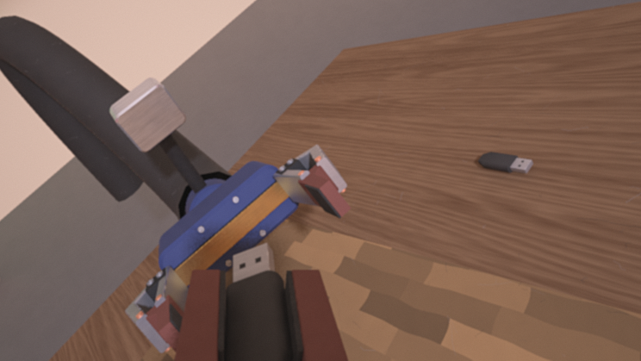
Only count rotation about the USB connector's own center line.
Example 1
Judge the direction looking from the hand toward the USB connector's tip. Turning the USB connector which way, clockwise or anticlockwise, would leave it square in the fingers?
Clockwise
